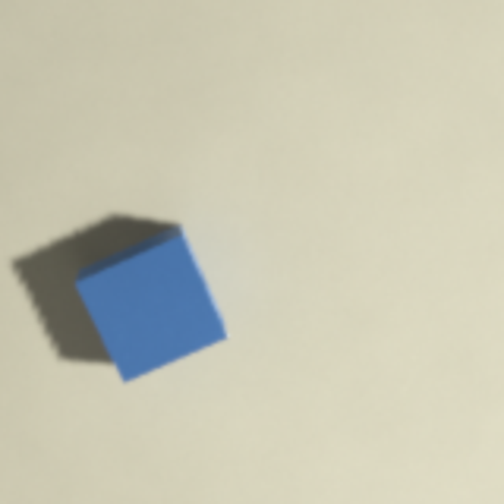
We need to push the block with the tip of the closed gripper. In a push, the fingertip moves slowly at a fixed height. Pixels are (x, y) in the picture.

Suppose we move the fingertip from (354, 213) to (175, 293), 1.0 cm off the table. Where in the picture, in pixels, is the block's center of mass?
(152, 303)

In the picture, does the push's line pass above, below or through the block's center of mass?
Through it

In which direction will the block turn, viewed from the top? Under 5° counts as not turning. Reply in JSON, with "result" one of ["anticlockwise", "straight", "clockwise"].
{"result": "straight"}
